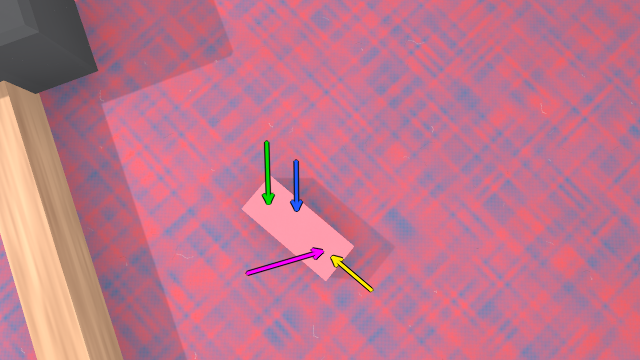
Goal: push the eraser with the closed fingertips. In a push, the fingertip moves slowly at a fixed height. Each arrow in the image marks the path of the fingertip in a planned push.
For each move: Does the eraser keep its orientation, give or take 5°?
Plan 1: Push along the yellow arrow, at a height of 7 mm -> Yes.
